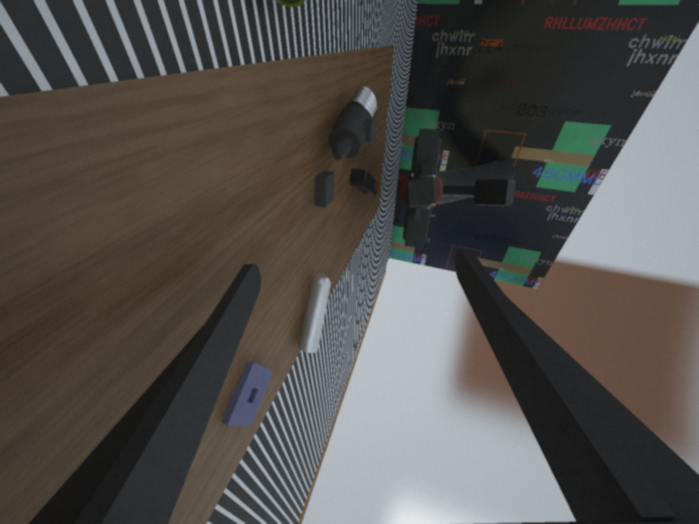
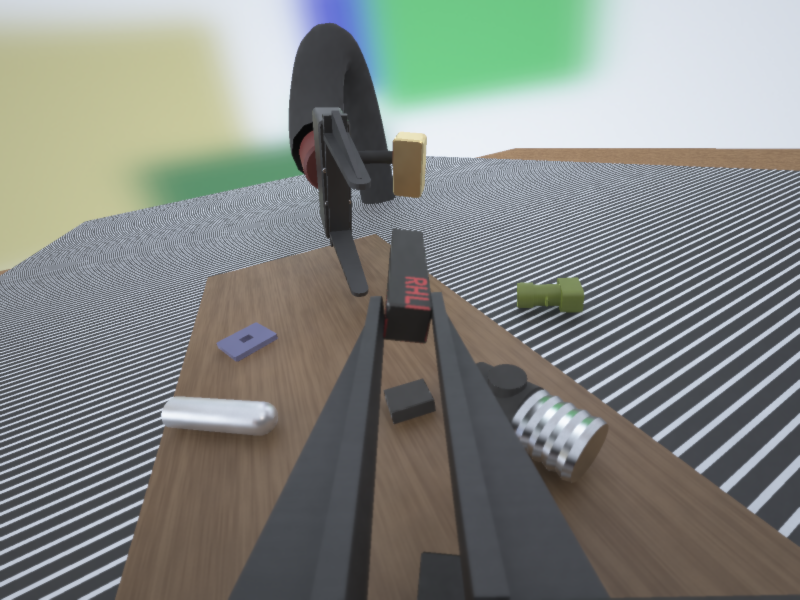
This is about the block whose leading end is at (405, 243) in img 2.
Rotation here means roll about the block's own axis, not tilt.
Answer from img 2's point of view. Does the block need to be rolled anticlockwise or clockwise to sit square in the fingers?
anticlockwise
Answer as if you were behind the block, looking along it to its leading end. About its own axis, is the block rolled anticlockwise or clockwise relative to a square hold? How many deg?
clockwise, 11.6 degrees
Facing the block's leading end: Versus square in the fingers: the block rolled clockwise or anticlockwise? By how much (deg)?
anticlockwise, 11.6 degrees
